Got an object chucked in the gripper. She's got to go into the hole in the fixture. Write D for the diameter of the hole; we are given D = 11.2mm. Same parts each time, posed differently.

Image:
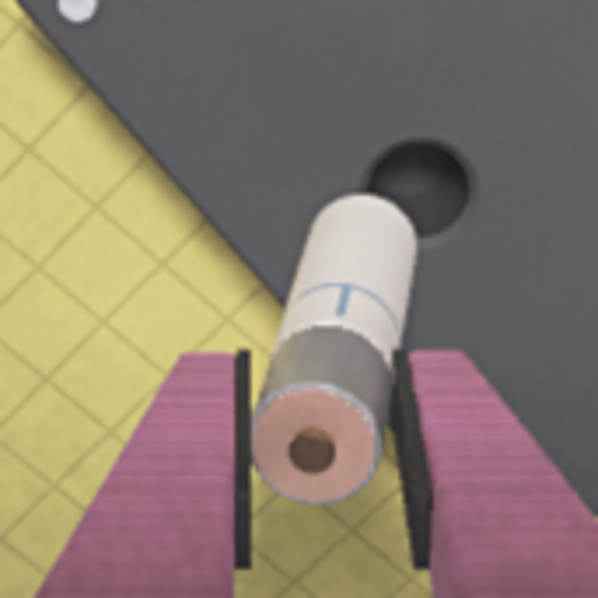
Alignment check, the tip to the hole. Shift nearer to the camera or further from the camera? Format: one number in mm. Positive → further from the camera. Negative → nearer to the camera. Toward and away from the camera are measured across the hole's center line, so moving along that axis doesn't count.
4.1
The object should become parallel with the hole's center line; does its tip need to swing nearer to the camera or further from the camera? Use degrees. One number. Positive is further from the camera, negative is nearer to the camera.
-3.0
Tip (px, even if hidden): (362, 245)
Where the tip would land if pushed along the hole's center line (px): (351, 170)
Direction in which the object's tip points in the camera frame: [0.14, -0.37, 0.92]
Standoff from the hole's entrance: 21.1 mm

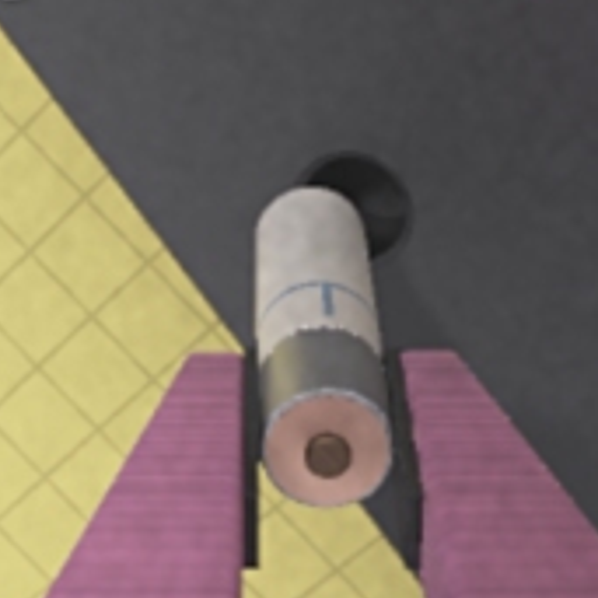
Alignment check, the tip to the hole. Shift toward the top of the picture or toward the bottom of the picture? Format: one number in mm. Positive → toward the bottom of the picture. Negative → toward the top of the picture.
0.0
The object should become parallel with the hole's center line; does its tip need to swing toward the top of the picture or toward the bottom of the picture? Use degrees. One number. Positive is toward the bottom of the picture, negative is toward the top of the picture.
1.4
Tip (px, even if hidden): (309, 237)
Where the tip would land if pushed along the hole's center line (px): (331, 210)
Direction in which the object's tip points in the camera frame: [0.00, -0.40, 0.92]
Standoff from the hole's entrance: 8.2 mm

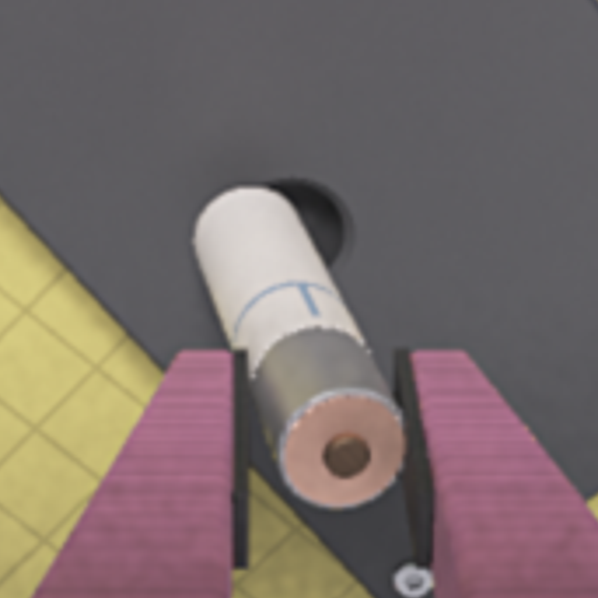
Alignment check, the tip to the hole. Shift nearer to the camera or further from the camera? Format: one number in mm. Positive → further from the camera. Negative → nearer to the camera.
3.7
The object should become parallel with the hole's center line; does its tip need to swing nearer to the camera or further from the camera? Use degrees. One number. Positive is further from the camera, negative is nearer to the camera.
1.3
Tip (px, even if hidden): (247, 236)
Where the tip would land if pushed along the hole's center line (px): (244, 210)
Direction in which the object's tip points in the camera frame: [-0.17, -0.40, 0.90]
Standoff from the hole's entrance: 7.1 mm

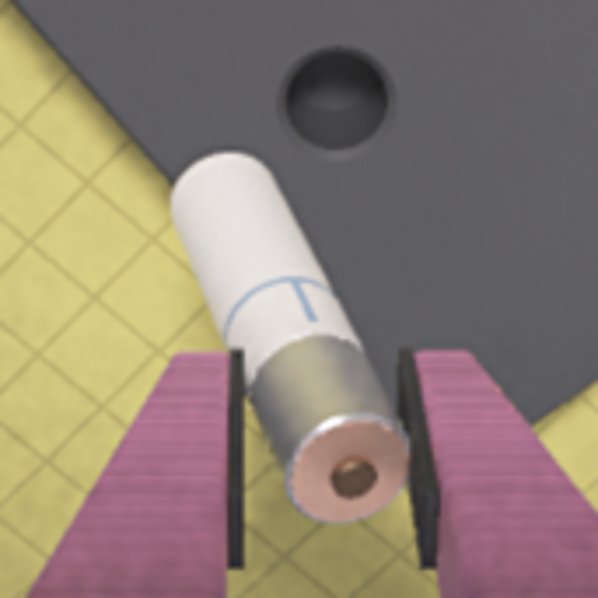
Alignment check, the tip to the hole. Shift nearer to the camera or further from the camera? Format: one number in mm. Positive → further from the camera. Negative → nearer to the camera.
-0.7
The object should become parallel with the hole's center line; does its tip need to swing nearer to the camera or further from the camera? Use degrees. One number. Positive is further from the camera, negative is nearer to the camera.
9.4
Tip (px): (222, 200)
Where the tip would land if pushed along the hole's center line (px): (225, 117)
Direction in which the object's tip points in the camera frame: [-0.24, -0.52, 0.82]
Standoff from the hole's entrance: 25.1 mm

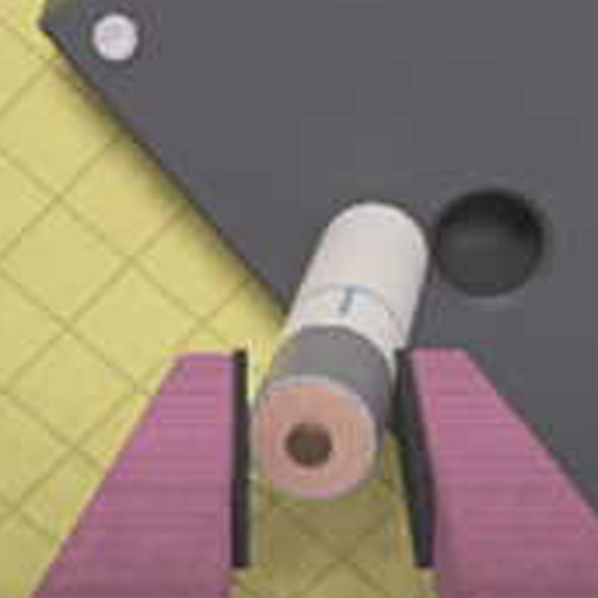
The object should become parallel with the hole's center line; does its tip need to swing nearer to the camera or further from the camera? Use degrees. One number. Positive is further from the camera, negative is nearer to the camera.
-4.5
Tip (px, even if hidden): (373, 254)
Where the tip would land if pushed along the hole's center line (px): (372, 249)
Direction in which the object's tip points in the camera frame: [0.17, -0.34, 0.92]
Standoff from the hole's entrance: 1.3 mm

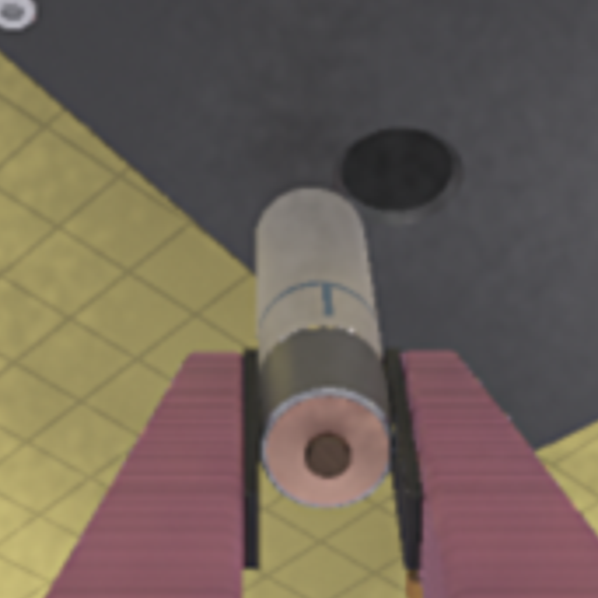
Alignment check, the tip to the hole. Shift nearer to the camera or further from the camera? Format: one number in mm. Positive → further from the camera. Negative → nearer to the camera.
-1.8
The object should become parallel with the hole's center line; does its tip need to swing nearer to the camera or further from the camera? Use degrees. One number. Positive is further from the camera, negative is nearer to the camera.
-21.7
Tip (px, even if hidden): (309, 237)
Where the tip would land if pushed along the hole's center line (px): (307, 198)
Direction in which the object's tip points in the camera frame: [0.00, -0.40, 0.92]
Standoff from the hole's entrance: 5.6 mm

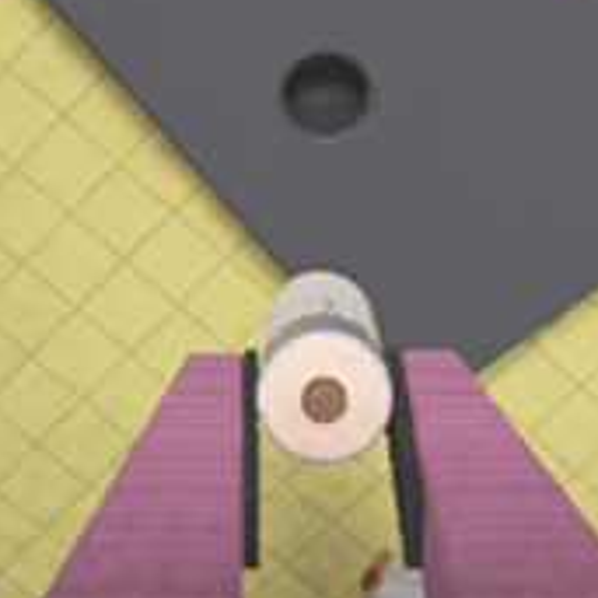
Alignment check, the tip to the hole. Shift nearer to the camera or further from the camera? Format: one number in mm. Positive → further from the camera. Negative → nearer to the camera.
-0.5
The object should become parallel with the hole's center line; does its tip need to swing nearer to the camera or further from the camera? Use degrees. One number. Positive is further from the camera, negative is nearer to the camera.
-17.4
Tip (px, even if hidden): (319, 324)
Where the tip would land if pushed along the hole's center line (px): (300, 104)
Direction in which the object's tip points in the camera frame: [0.03, -0.11, 0.99]
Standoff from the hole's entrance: 69.8 mm

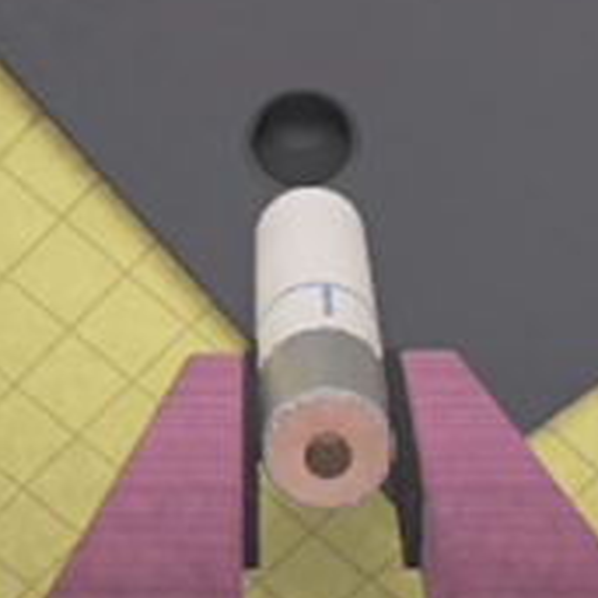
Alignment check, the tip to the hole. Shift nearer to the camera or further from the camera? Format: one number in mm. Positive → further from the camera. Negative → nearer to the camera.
0.0
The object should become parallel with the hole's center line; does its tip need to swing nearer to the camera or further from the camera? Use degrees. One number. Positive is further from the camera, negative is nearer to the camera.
0.0
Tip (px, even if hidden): (309, 237)
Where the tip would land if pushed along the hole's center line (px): (302, 145)
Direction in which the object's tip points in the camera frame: [0.00, -0.40, 0.92]
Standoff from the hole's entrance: 27.1 mm
